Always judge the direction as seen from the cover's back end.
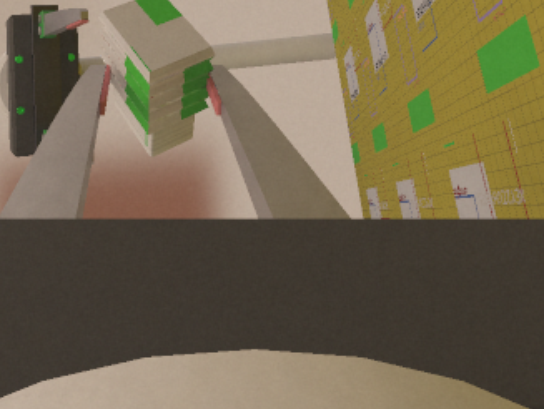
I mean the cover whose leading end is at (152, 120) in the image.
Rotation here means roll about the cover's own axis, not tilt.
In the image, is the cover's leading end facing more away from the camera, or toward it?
away
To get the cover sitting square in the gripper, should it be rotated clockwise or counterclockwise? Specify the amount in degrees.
clockwise, 29.2°
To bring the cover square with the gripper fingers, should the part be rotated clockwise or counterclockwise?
clockwise
